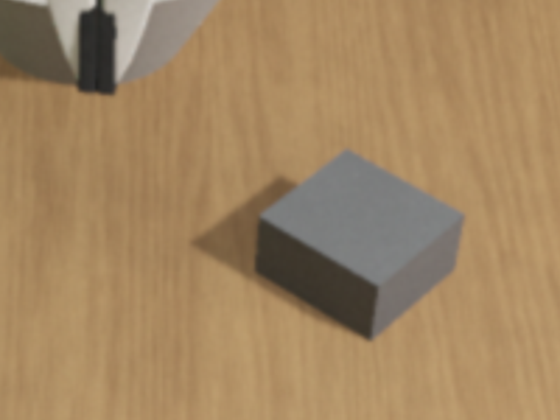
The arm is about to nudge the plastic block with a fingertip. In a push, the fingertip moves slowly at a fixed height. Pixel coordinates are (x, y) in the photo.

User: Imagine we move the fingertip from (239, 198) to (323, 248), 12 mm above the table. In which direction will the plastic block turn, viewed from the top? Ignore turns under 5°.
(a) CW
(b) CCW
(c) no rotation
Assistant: b

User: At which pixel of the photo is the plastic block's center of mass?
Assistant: (358, 243)

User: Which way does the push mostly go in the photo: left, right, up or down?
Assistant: right
